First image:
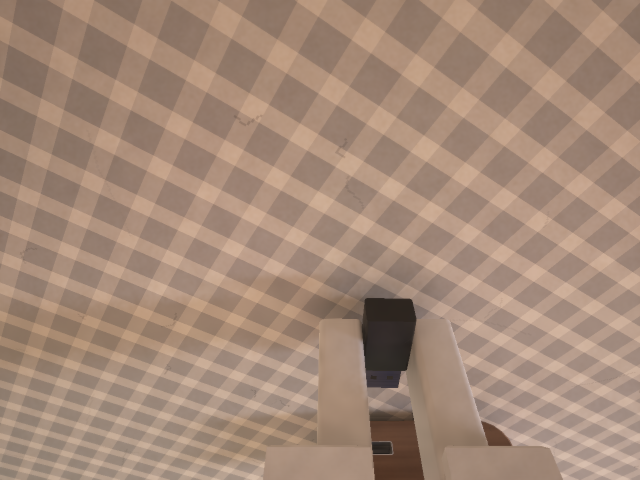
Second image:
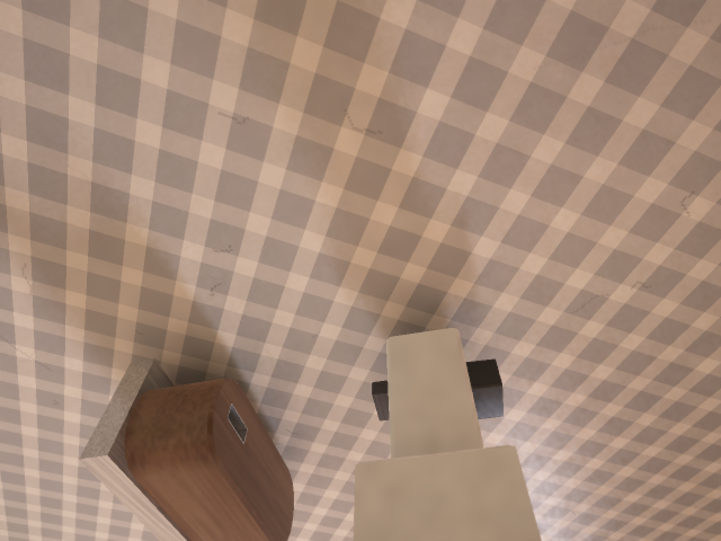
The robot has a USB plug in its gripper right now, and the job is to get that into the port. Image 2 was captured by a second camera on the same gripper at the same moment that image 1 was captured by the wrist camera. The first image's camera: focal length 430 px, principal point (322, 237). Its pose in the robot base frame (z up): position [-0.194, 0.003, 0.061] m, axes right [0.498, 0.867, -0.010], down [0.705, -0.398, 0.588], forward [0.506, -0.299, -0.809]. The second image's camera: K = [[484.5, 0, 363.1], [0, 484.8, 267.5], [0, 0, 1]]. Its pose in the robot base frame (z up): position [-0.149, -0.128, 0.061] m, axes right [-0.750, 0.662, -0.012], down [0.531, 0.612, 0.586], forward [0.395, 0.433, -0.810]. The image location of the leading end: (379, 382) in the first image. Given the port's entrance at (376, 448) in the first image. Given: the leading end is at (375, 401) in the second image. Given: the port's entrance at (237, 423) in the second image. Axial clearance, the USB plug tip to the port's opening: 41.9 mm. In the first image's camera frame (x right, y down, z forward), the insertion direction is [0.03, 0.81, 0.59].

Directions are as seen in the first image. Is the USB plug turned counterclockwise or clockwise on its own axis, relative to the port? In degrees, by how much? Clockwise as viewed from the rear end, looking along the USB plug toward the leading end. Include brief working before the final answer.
Across its leading end, its midline runs from (361, 382) to (397, 382)
Matched to the port, that would run from (361, 382) to (397, 382)
So it's rolled about 0°
Answer: 0°
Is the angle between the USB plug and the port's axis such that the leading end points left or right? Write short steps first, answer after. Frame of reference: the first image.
Leading end at (379, 382)
30 mm back along its center line: (388, 320)
If it were straight, that would be at (384, 320)
The difference has a component of 4.2 px right
At about 3.43 px/mm, that's 4.2 / 3.43 = 1.2 mm
Its rear end leans asin(1.2 / 30) = 2° that way, so its leading end points left
Answer: left
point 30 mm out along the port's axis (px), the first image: (379, 403)
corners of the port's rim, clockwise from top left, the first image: (360, 442), (391, 442), (392, 453), (361, 454)
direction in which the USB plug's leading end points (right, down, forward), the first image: [-0.01, 0.81, 0.59]
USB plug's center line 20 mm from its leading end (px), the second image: (446, 393)
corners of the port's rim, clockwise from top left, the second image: (231, 404), (246, 429), (243, 442), (227, 417)
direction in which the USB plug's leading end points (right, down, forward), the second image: [-0.98, 0.15, 0.12]
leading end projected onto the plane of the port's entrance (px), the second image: (237, 421)
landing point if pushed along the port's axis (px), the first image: (374, 447)
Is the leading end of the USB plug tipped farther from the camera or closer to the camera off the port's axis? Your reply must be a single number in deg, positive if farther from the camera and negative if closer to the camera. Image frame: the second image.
-2
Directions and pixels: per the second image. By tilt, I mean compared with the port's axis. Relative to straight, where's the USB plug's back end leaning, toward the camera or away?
It's leaning away from the camera.
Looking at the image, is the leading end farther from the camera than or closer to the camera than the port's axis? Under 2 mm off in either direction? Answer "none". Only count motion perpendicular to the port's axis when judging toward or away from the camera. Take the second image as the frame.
none
